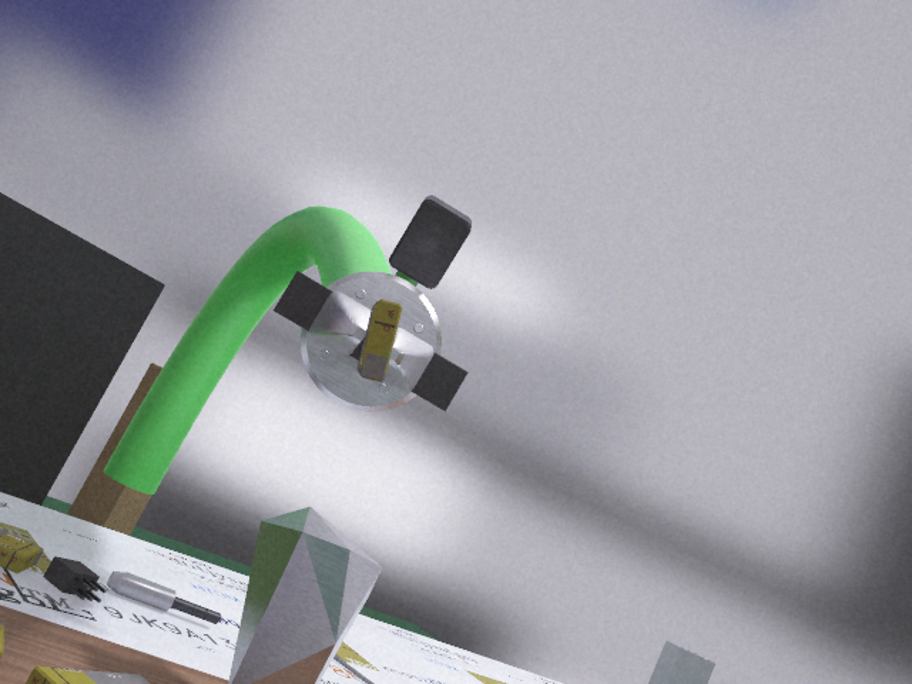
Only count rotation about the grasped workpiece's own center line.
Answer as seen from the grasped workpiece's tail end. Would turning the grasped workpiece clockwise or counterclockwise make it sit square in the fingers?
counterclockwise
